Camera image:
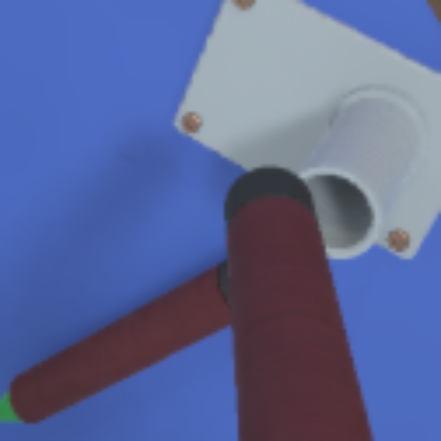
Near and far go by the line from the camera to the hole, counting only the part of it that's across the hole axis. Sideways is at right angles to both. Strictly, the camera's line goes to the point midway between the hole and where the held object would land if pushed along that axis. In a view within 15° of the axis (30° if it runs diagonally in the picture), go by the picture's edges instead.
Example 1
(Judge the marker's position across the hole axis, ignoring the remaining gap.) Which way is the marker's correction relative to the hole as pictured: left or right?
Right
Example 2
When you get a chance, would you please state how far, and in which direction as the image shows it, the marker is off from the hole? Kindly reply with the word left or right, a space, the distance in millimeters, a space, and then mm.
left 11.5 mm
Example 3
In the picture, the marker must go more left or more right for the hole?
More right
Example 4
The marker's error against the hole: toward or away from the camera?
Toward
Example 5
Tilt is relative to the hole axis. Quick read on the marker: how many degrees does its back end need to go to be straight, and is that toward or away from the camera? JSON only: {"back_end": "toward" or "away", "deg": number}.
{"back_end": "away", "deg": 11.4}
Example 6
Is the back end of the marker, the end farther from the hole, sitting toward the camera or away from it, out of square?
Toward the camera
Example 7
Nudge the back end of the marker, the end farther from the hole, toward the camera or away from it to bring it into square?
Away from it
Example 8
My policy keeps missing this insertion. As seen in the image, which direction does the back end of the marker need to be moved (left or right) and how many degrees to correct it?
Left, 20.3 degrees
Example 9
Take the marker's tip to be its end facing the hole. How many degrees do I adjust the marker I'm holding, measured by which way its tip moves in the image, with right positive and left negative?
20.3°
